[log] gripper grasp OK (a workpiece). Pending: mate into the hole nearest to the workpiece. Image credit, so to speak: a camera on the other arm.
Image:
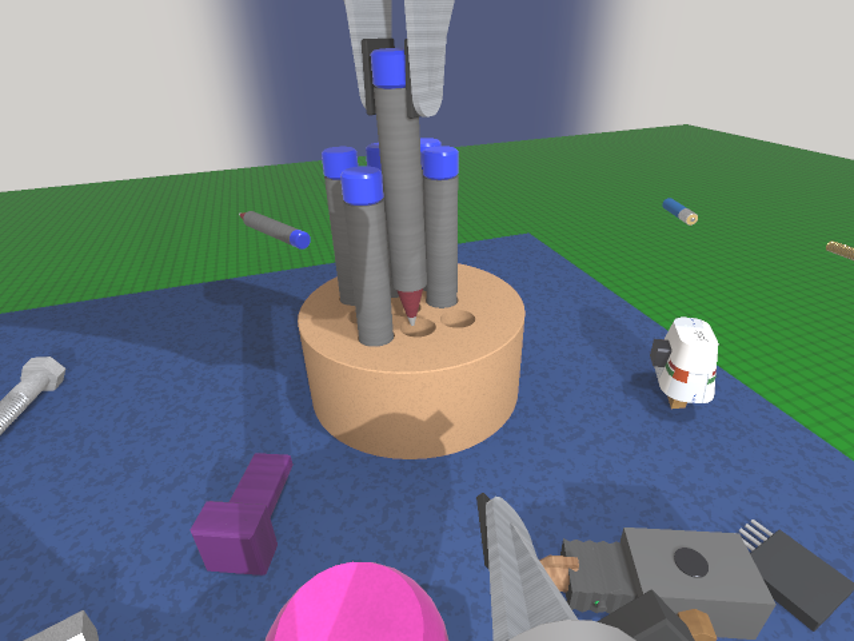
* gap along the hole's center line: 0 mm
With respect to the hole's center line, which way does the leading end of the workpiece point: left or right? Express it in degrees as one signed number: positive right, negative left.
1
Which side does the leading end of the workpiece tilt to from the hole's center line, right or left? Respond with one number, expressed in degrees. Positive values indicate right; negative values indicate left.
1
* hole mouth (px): (418, 327)
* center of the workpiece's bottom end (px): (412, 325)
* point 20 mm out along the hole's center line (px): (416, 285)
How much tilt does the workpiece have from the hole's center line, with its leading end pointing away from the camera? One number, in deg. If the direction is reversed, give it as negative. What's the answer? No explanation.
2
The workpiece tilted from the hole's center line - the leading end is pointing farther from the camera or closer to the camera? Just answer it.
farther
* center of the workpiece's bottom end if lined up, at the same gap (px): (418, 326)
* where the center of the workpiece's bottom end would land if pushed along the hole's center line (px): (412, 325)
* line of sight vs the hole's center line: 58 degrees
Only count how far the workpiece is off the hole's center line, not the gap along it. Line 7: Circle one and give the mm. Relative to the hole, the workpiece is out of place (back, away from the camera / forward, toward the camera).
Back, away from the camera, 2 mm
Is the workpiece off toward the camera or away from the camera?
away from the camera
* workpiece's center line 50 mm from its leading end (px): (404, 212)
